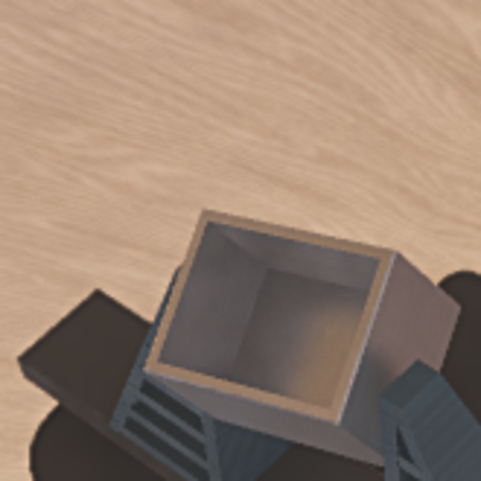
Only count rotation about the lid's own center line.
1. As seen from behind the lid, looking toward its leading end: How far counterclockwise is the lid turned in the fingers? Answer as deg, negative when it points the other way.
-16
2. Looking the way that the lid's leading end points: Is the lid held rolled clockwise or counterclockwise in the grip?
clockwise
